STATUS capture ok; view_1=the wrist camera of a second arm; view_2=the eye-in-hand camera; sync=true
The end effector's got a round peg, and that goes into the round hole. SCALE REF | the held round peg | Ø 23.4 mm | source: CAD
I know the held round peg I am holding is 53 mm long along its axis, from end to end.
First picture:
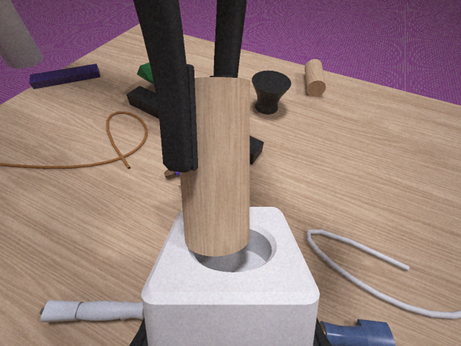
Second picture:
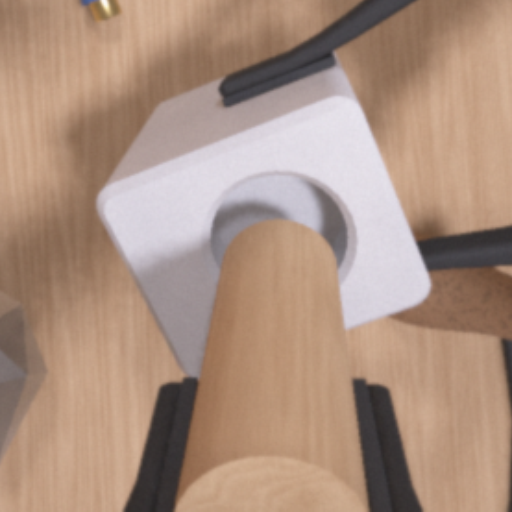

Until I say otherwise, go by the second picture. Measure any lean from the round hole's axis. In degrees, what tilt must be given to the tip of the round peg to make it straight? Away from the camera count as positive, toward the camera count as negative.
+2°

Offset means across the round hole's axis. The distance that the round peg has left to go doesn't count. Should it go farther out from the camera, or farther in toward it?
Farther in toward the camera, 6 mm.

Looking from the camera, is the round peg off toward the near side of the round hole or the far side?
Far side
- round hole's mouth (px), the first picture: [232, 241]
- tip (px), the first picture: [217, 237]
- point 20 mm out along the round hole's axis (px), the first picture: [232, 189]
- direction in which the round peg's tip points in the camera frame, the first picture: [0.02, 0.97, 0.26]
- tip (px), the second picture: [279, 271]
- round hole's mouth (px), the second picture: [279, 243]
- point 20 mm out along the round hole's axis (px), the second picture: [279, 304]
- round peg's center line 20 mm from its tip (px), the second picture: [277, 340]
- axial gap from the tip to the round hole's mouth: 1 mm
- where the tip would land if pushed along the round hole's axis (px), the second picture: [279, 269]
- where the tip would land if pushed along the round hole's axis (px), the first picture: [217, 238]

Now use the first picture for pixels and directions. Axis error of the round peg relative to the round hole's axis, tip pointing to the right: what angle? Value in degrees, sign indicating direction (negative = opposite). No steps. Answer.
1
